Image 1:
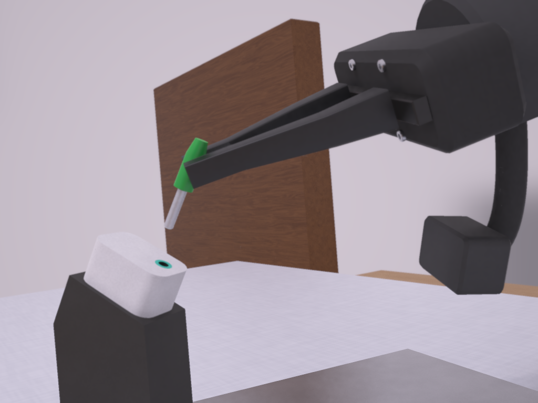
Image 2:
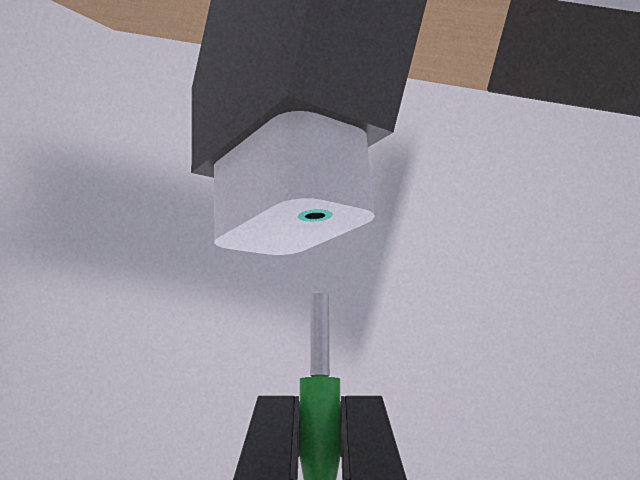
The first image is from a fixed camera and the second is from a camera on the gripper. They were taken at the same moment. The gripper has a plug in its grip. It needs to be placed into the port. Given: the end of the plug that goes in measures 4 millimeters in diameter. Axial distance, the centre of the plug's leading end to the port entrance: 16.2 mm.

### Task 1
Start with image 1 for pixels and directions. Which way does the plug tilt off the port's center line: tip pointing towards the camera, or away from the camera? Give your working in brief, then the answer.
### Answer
Tip at (168, 227)
30 mm back along its center line: (193, 161)
If it were straight, that would be at (192, 162)
The difference has a component of 1.0 px away from the camera
At about 0.5 px/mm, that's 1.0 / 0.5 = 2.0 mm
Its tail end leans asin(2.0 / 30) = 4° that way, so its tip points towards the camera
=> towards

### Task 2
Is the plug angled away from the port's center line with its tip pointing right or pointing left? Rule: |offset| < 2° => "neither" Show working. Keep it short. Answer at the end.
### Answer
Tip at (168, 227)
30 mm back along its center line: (193, 161)
If it were straight, that would be at (192, 162)
The difference has a component of 1.2 px right
At about 2.48 px/mm, that's 1.2 / 2.48 = 0.5 mm
Its tail end leans asin(0.5 / 30) = 1° that way, so its tip points left
=> neither

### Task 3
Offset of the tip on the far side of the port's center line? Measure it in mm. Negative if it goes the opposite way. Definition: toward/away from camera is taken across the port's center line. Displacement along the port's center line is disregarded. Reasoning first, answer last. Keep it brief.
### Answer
Image 1: tip at (168, 227), port at (163, 264)
Image 2: tip at (319, 292), port at (315, 215)
Let g be the gap along the axis, d the offset away from image 1's camera, and s the offset to the right in image 1
s ≈ -3.5 mm
In image 1 it looks 14.8 mm out along the axis: 0.92 g + 0.38 d = 14.8
In image 2 it looks 0.0 mm across the axis (right is positive): -0.99 d + 0.14 s = 0.0
Solving: g = 16.3 mm, d = -0.5 mm
=> -0.5

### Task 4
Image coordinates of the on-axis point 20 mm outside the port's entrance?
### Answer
(179, 222)

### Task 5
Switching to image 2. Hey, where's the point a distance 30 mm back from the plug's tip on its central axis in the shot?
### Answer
(319, 440)

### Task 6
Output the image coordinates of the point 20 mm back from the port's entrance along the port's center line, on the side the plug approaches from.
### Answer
(321, 307)

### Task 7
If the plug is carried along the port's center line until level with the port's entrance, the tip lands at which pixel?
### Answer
(315, 221)

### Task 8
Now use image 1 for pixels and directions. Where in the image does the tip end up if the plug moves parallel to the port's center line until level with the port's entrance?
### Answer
(155, 261)
